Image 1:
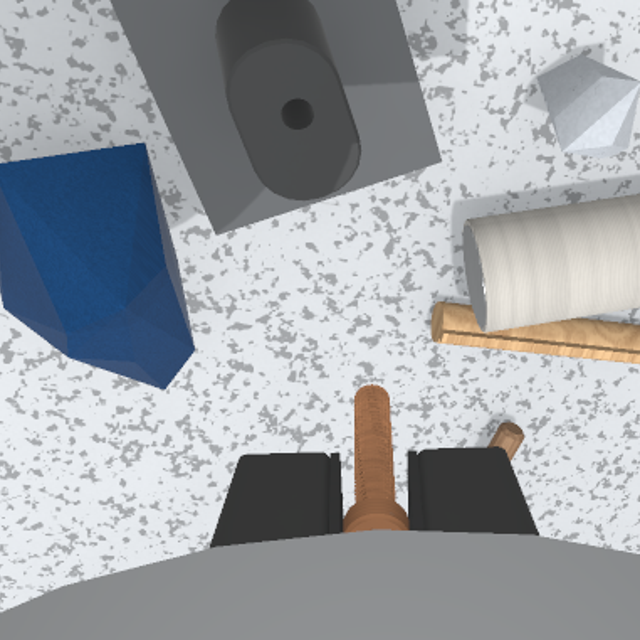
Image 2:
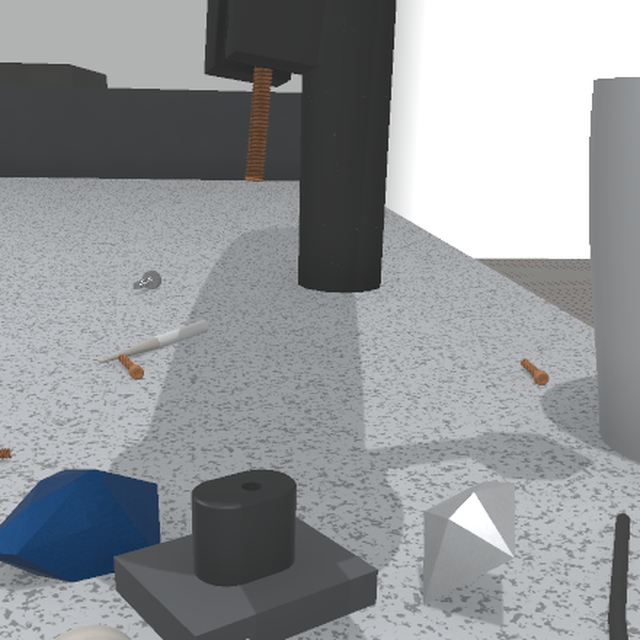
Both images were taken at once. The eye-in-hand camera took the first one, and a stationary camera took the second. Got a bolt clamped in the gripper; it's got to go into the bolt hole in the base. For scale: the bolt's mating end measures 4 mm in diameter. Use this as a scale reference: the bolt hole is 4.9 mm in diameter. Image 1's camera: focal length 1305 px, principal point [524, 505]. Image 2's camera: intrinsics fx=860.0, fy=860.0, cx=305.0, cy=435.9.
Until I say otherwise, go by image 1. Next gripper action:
Swing the bolt's tail end 6 degrees right and 9 degrees away from the camera, pivoting on its leading end. Move the bolt 1 mm away from the camera. Then guide it straight in.
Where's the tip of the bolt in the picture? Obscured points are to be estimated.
[371, 399]
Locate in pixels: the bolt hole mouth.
[297, 114]
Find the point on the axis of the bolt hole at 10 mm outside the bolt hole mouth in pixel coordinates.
[306, 146]
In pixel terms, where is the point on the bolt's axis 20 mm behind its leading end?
[375, 504]
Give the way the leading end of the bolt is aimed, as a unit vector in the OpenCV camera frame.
[-0.11, -0.58, 0.81]
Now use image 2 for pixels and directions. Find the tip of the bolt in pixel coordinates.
[254, 180]
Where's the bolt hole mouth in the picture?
[251, 486]
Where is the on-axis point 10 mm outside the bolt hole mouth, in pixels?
[251, 447]
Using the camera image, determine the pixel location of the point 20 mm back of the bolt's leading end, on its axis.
[262, 79]
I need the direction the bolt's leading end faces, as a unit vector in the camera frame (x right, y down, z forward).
[-0.10, 0.98, 0.19]
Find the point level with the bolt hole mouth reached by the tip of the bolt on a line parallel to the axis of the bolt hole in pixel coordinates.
[254, 485]
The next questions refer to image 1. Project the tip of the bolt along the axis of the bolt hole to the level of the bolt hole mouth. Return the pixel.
[295, 110]
